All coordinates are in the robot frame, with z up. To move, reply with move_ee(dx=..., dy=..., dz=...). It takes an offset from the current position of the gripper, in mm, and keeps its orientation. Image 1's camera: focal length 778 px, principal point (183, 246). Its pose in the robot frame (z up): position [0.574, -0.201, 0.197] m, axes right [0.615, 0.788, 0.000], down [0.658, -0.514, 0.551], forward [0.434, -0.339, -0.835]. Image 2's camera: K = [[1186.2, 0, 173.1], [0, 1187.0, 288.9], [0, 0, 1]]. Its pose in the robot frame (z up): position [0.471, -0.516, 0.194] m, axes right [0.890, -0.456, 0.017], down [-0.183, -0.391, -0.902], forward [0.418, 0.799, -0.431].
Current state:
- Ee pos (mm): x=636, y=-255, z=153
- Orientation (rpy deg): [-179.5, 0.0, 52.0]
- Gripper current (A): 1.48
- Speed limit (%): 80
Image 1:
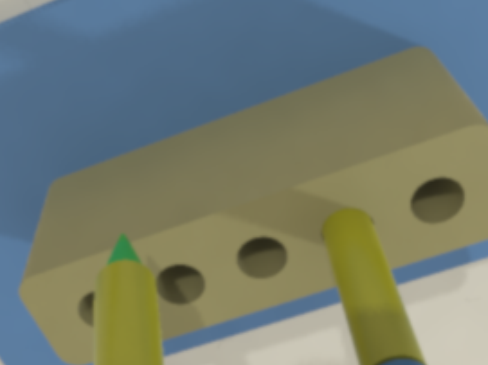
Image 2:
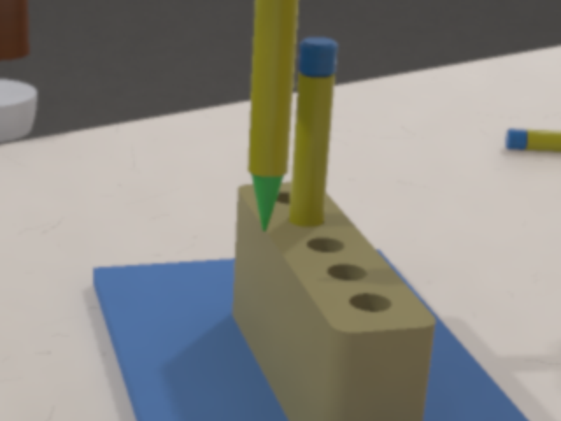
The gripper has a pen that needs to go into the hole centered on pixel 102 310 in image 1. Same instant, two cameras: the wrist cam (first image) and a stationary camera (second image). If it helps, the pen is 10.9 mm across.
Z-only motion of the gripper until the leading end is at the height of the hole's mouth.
move_ee(dx=0, dy=0, dz=-15)
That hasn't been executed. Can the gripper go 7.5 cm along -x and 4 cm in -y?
move_ee(dx=-75, dy=-40, dz=0)
